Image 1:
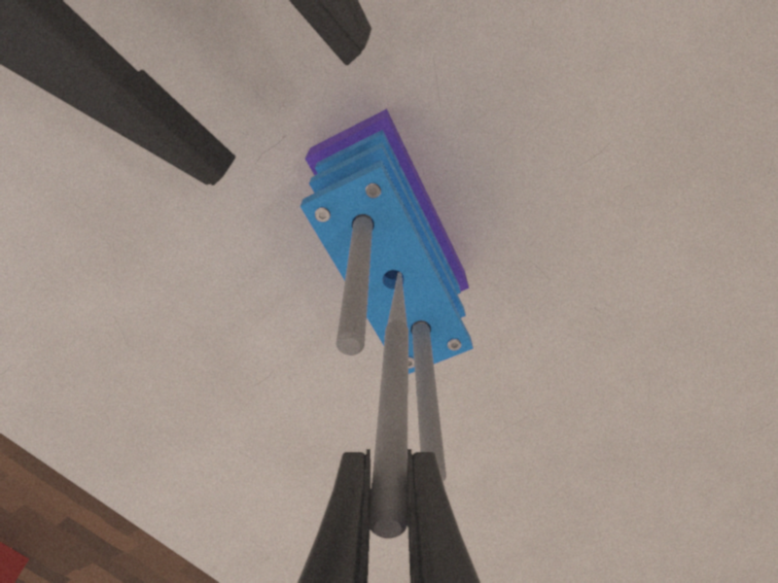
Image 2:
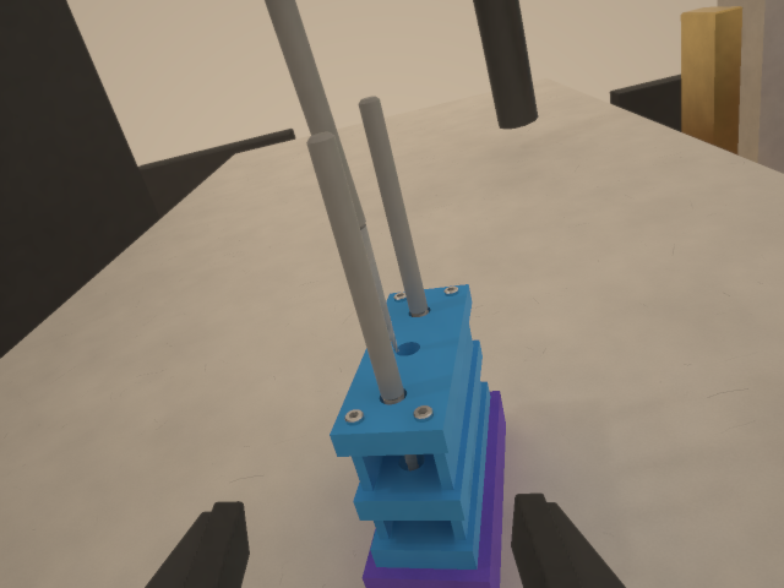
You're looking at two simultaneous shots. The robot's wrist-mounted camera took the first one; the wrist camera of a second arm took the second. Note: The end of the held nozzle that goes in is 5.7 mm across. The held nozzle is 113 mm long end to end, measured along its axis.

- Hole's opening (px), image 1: (393, 279)
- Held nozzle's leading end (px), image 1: (399, 273)
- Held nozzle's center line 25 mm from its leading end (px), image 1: (398, 303)
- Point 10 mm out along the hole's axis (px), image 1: (393, 293)
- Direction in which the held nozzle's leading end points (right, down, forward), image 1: [0.03, -0.39, 0.92]
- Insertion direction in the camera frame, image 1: [0.00, -0.48, 0.88]
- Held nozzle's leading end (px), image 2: (396, 351)
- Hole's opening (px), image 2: (407, 348)
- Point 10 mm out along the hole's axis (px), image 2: (400, 320)
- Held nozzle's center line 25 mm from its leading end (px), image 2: (373, 282)
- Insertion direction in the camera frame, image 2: [0.23, 0.87, 0.43]
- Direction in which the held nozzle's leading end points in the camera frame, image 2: [0.26, 0.82, 0.51]
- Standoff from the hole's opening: 0.4 mm
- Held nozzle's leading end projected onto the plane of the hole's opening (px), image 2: (397, 352)
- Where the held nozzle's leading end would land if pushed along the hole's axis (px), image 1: (399, 272)
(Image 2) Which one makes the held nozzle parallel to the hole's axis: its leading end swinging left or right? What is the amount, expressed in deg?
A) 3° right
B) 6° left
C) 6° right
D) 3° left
D
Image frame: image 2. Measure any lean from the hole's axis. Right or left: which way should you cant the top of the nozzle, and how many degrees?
Right, 3 degrees
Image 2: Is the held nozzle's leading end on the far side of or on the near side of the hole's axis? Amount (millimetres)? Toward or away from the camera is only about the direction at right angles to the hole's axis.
0.3 mm to the near side
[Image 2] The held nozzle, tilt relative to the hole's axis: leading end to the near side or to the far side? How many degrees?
6° to the far side
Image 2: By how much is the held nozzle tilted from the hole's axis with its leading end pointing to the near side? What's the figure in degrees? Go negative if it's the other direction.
-6
